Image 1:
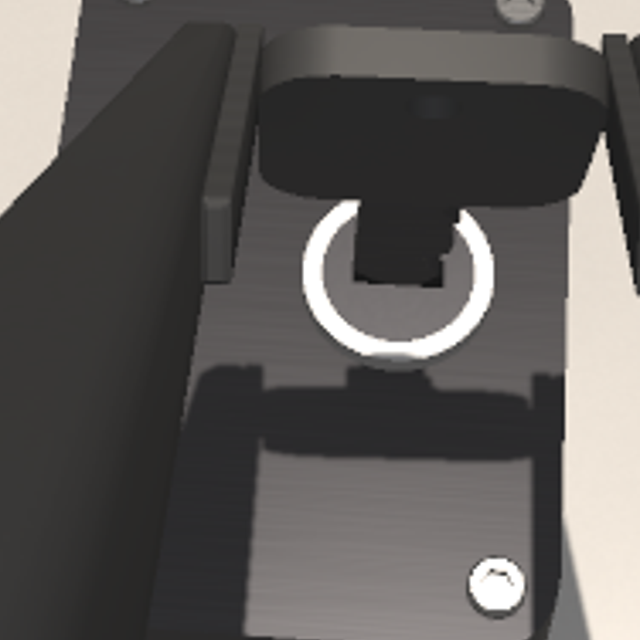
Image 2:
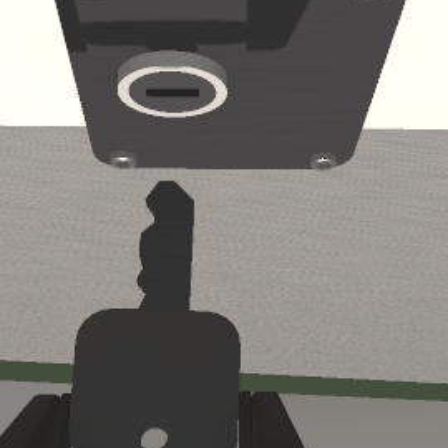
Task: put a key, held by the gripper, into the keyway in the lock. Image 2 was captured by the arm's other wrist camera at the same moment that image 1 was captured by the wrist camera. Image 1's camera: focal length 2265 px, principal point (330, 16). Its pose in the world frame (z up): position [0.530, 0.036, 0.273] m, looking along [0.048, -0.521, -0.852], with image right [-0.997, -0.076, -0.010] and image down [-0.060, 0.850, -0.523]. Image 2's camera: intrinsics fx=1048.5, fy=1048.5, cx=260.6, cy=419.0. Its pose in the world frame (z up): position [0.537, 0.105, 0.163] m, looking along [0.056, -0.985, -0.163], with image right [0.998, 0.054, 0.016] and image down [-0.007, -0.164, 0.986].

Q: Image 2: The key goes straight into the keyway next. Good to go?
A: No. Swing the key's rear end 3 degrees to the right and 6 degrees further from the camera, pivoting on its tip. Twist it 2 degrees clockwise, as seen from its rear end. Shift the key 0.07 cm to the right and 0.88 cm further from the camera. Then guide it straight in.
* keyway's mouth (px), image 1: (398, 271)
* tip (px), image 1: (401, 270)
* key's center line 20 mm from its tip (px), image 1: (416, 184)
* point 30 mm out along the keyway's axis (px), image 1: (404, 112)
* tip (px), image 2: (167, 185)
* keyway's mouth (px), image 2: (172, 92)
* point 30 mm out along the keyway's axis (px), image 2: (172, 273)
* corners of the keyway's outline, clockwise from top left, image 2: (145, 88), (198, 88), (198, 97), (146, 96)
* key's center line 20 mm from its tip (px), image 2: (161, 310)
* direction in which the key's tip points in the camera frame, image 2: [0.03, -0.96, 0.27]
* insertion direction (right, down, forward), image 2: [-0.02, -0.99, 0.16]
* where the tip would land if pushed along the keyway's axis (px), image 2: (167, 65)
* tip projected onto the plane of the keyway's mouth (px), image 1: (397, 361)

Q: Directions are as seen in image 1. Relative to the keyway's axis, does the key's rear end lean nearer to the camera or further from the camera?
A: nearer

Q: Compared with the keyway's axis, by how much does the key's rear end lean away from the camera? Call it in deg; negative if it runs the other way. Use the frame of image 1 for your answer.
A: -6

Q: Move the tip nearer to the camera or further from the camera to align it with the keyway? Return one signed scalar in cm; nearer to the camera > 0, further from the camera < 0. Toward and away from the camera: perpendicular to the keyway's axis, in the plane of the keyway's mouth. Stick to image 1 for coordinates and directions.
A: -0.89

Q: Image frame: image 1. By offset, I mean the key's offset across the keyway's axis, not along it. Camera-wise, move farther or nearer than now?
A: Farther
